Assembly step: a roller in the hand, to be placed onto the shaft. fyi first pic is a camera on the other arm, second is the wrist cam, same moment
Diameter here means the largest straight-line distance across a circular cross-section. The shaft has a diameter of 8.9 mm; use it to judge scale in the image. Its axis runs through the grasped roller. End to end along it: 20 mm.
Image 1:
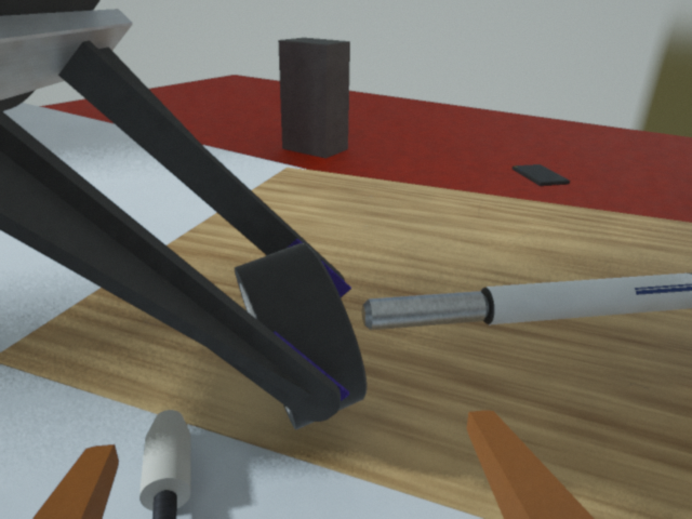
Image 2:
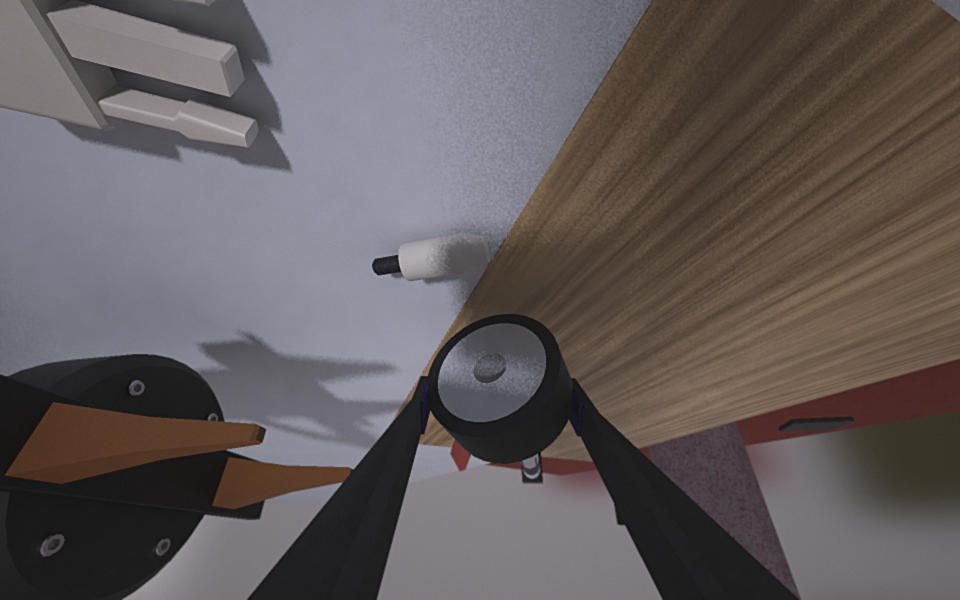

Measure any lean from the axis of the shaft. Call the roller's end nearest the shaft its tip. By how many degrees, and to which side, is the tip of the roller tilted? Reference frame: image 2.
10° to the right
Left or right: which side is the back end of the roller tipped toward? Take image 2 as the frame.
Left
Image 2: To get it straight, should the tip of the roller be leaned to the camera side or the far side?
Lean it 15° to the far side.
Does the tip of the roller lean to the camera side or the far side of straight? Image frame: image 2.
It leans to the camera side, by 15°.
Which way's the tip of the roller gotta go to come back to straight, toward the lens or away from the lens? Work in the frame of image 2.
Away
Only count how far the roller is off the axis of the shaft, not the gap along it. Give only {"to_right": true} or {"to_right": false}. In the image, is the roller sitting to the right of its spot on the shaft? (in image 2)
{"to_right": false}
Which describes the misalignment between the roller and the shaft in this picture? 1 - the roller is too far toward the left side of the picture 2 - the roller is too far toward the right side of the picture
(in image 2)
1
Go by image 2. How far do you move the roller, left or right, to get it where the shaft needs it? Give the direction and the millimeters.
2.1 mm right
